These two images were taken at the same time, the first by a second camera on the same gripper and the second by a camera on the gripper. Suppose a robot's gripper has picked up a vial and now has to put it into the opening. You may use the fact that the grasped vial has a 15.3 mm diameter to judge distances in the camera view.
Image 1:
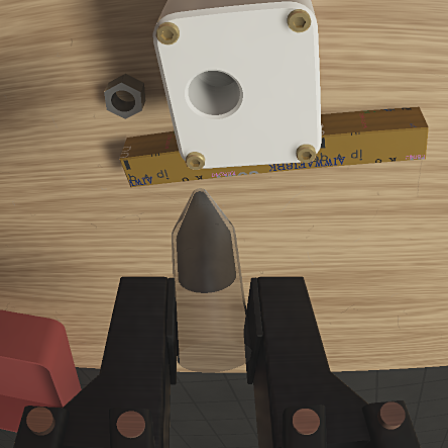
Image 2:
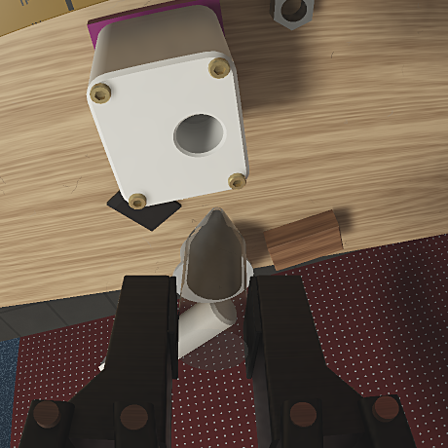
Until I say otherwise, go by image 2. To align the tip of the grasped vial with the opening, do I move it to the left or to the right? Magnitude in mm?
Left, 1 mm

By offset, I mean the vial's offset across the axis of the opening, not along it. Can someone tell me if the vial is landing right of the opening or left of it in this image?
It's landing right of it.

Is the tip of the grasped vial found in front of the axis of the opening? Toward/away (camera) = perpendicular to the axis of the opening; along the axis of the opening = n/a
Yes

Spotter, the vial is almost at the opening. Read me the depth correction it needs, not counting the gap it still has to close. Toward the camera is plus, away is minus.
-4 mm

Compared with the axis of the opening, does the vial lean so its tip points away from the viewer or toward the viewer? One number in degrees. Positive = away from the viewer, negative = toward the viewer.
6

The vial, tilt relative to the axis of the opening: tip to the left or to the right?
Right

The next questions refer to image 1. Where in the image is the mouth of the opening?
(213, 95)

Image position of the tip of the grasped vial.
(199, 193)

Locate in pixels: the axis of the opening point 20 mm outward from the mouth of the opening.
(208, 130)

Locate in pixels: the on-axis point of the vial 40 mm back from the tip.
(212, 334)

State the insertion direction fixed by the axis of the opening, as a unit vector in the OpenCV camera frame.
[0.06, -0.72, 0.69]

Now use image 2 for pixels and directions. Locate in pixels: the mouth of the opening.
(200, 135)

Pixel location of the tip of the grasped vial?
(217, 212)

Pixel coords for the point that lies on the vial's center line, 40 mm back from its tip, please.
(212, 330)

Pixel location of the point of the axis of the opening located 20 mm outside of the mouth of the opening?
(206, 171)

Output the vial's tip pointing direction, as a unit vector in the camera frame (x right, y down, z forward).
[0.02, -0.66, 0.75]

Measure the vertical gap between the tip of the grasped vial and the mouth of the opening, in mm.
43 mm

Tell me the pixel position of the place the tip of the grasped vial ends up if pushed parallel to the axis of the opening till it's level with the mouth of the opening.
(200, 126)

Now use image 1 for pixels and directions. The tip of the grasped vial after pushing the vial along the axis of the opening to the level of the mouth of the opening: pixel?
(212, 105)
